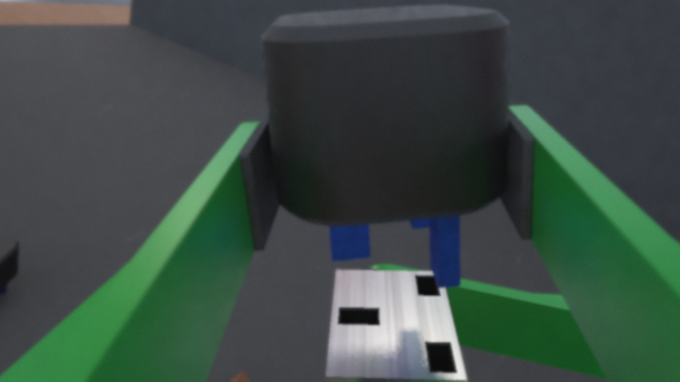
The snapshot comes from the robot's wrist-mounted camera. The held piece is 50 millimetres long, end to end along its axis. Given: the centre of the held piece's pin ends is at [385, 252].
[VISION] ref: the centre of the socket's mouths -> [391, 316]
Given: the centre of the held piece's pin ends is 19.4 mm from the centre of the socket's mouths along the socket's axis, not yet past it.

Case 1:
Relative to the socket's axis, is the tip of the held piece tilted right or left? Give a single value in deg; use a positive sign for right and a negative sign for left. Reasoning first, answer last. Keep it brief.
Tip at [385, 252]
50 mm back along its center line: [374, 14]
If it were straight, that would be at [388, 15]
The difference has a component of 13.9 px left
At about 5.39 px/mm, that's 13.9 / 5.39 = 2.6 mm
Its back end leans asin(2.6 / 50) = 3° that way, so its tip points right
Answer: 3
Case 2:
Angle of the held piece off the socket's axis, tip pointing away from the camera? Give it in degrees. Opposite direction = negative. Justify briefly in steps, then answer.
Tip at [385, 252]
50 mm back along its center line: [374, 14]
If it were straight, that would be at [388, 15]
The difference has a component of 1.8 px farther from the camera
At about 0.66 px/mm, that's 1.8 / 0.66 = 2.7 mm
Its back end leans asin(2.7 / 50) = 3° that way, so its tip points closer to the camera
Answer: -3
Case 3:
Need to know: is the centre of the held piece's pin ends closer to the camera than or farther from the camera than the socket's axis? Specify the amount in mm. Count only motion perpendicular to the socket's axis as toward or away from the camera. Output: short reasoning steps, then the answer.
Tip at [385, 252], socket at [391, 316]
Gap along the axis ≈ 19.4 mm
Pushed straight in, it lands at [385, 327]
Its miss has a component of 11.4 px closer to the camera
Scale that way ≈ 3.29 px/mm
Offset = 11.4 / 3.29 = 3.5 mm
Answer: 3.5 mm closer
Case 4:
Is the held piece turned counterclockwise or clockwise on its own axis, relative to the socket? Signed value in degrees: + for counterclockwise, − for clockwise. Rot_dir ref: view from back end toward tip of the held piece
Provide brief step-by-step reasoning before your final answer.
Across its tip, its midline runs from [331, 257] to [439, 246]
Matched to the socket, that would run from [331, 253] to [440, 250]
So it's rolled about 7° counterclockwise
Answer: 7
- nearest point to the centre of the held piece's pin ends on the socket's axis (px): [392, 243]
